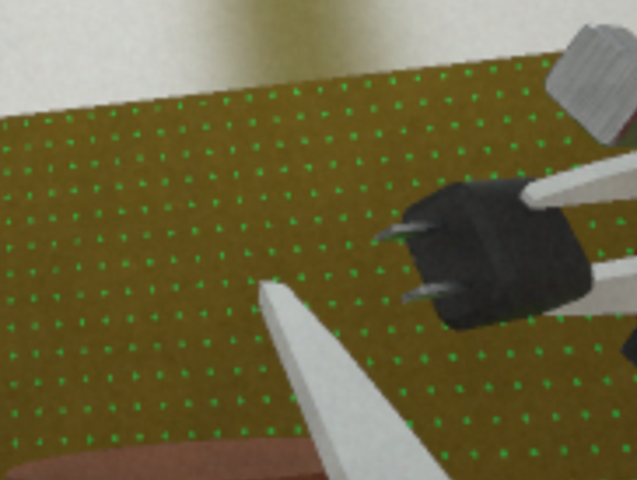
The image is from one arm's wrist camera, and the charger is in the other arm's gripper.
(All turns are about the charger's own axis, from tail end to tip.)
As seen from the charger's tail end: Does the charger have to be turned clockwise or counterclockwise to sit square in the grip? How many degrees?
25 degrees clockwise
